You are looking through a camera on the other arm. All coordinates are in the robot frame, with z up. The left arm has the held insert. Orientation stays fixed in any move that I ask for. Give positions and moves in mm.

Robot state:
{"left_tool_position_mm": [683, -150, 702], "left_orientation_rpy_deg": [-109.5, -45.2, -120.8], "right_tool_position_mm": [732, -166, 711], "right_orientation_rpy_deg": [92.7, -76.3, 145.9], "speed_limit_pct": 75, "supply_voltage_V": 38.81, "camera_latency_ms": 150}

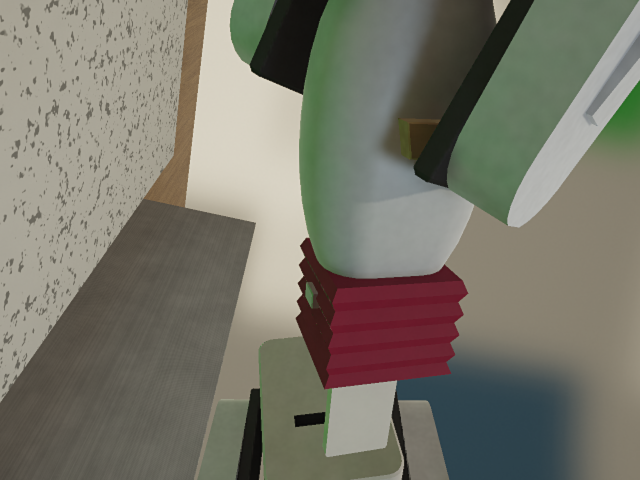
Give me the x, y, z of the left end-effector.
[683, -150, 702]

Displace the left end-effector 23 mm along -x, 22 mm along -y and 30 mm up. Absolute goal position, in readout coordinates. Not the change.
[660, -172, 732]

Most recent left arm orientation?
[-109.5, -45.2, -120.8]
